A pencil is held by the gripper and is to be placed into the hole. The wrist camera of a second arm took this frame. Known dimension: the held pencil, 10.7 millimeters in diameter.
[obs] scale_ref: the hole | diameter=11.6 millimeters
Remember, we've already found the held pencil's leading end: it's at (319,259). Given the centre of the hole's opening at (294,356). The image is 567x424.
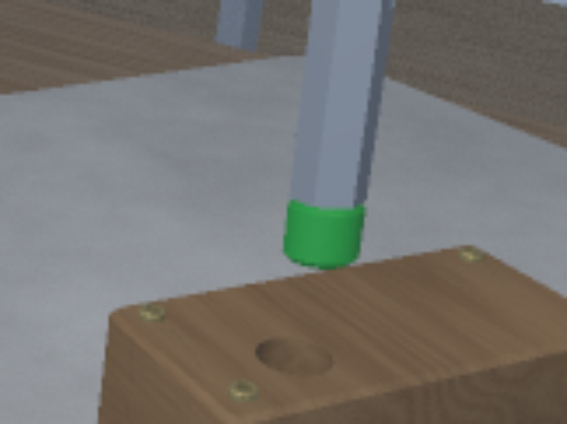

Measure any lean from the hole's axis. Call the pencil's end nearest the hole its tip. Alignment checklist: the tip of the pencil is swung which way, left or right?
right
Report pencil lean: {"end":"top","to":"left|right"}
{"end":"top","to":"left"}
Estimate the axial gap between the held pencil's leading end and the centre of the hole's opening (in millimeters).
16.1
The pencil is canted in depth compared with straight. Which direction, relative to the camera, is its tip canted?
Toward the camera
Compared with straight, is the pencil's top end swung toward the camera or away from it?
The top end is swung away from the camera.
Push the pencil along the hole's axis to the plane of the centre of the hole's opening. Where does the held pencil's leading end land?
(299,357)
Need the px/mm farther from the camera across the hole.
3.1
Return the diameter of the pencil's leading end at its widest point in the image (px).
62
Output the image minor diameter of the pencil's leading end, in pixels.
18
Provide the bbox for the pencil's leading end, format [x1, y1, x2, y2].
[288, 250, 350, 269]
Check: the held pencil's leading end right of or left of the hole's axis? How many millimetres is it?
0.7 mm right
